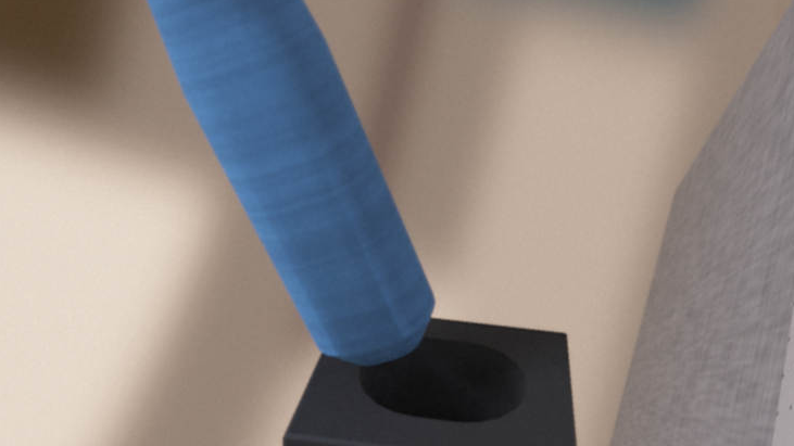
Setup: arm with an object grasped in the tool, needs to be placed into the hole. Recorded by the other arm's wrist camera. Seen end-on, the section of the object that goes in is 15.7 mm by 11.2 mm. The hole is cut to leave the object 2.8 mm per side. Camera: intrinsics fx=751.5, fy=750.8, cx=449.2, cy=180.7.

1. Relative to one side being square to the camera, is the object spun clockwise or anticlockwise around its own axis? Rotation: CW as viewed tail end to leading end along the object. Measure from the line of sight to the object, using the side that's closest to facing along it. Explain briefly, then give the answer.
Across its leading end, its midline runs from (352, 353) to (422, 334)
Square to the camera, that would run from (352, 361) to (420, 326)
So it's rolled about 20° clockwise
=> clockwise

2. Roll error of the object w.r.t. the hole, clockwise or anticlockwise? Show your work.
Across its leading end, its midline runs from (352, 353) to (422, 334)
Matched to the hole, that would run from (352, 351) to (421, 336)
So it's rolled about 5° anticlockwise
=> anticlockwise

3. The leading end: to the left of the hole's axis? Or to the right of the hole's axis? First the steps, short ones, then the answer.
Leading end at (386, 343), hole at (443, 376)
Gap along the axis ≈ 4.1 mm
Pushed straight in, it lands at (385, 371)
Its miss has a component of 57.8 px to the left
Scale that way ≈ 7.92 px/mm
Offset = 57.8 / 7.92 = 7.3 mm
=> left

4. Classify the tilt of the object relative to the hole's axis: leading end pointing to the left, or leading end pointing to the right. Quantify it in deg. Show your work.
Leading end at (386, 343)
30 mm back along its center line: (286, 133)
If it were straight, that would be at (398, 111)
The difference has a component of 107.9 px to the left
At about 9.24 px/mm, that's 107.9 / 9.24 = 11.7 mm
Its tail end leans asin(11.7 / 30) = 23° that way, so its leading end points to the right
=> right, 23°

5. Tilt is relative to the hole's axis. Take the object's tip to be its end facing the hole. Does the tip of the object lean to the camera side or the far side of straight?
It leans to the far side, by 6°.
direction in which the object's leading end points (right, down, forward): [0.32, 0.85, 0.42]
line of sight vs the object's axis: 56°
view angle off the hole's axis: 54°
